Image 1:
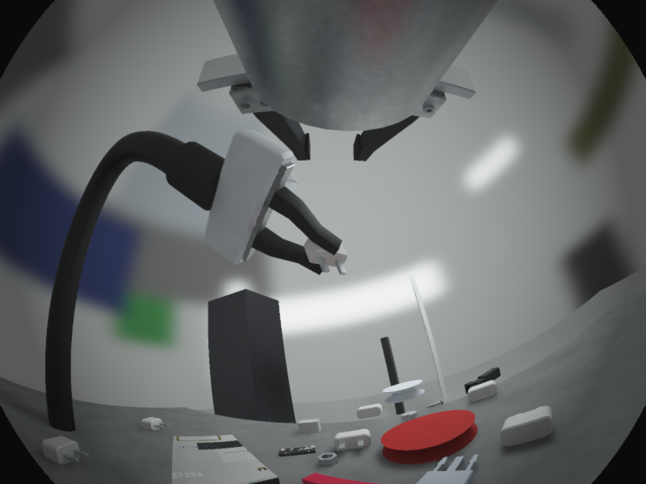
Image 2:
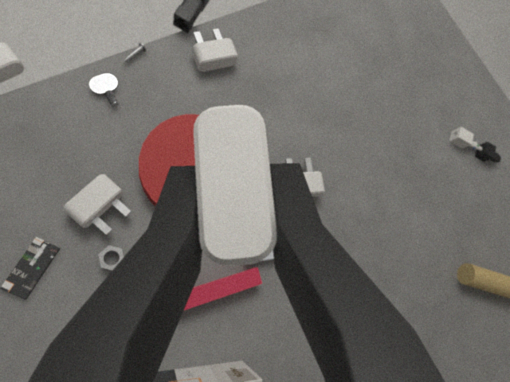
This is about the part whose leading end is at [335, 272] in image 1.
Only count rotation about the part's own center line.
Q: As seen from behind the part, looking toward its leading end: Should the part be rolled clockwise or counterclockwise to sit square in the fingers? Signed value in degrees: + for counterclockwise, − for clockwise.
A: -3
